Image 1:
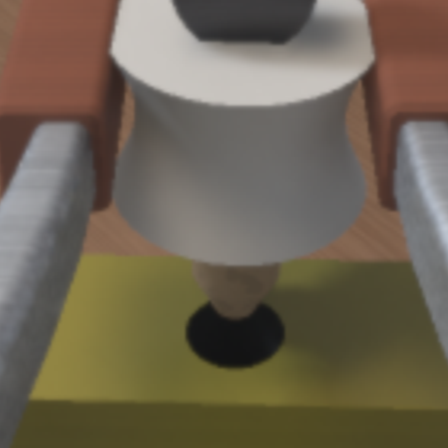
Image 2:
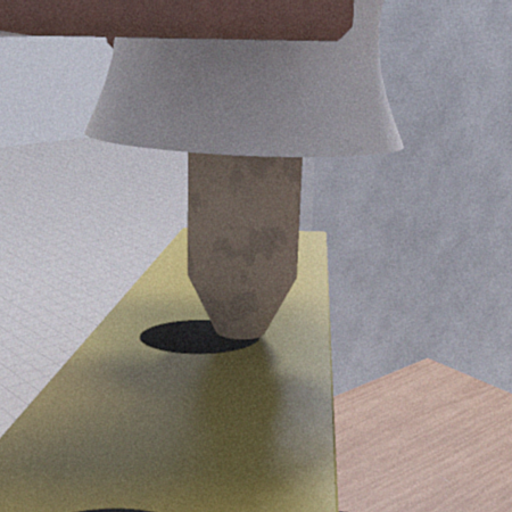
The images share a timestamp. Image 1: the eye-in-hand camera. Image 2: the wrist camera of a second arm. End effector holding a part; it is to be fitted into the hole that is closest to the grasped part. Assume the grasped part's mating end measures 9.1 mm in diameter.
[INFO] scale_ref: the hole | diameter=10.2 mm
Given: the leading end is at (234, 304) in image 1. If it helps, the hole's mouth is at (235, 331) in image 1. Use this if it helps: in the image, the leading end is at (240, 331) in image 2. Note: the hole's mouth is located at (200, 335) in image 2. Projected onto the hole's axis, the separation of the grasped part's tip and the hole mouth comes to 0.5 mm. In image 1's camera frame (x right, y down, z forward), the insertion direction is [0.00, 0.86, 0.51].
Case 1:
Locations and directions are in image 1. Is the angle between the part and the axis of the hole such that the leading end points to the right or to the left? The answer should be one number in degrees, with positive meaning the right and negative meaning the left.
-1
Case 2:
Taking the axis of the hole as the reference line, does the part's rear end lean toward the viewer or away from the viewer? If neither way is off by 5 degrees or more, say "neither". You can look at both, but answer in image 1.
neither
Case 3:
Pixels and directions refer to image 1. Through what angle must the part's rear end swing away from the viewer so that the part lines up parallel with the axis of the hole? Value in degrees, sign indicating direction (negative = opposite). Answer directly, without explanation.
-1
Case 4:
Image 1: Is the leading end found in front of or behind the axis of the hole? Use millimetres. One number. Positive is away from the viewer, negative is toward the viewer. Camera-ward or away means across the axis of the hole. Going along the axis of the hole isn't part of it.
+3
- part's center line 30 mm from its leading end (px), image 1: (241, 58)
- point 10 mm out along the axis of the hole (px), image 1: (235, 257)
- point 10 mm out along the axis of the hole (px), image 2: (199, 218)
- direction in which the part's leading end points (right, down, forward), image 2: [-0.05, 0.95, 0.30]
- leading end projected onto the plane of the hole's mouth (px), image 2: (240, 336)
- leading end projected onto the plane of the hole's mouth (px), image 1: (234, 307)
